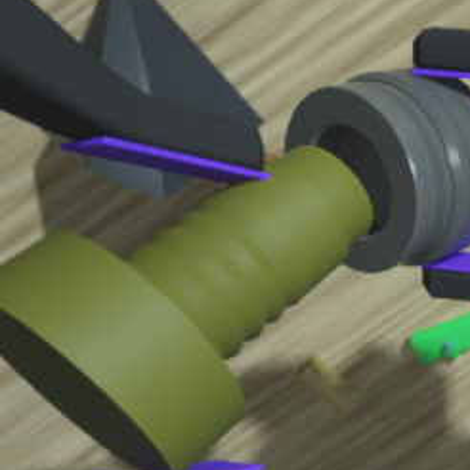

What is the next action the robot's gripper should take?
Tilt the grasped insert's back end 20° up in the image and 8° closer to the camera, pivoting on its tip. Move the grasped insert 6 mm farther from the camera. Then guide it straight in.
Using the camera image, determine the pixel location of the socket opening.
(347, 183)
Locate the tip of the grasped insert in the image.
(333, 189)
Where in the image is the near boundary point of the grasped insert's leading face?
(362, 185)
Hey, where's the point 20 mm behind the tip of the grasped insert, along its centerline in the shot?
(240, 261)
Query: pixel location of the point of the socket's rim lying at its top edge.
(329, 127)
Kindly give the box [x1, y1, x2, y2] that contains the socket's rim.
[308, 126, 388, 237]
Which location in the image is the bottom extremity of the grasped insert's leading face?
(362, 230)
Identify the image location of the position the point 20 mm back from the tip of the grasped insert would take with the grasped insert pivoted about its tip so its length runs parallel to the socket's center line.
(226, 216)
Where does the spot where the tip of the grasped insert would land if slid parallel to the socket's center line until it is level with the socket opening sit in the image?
(369, 180)
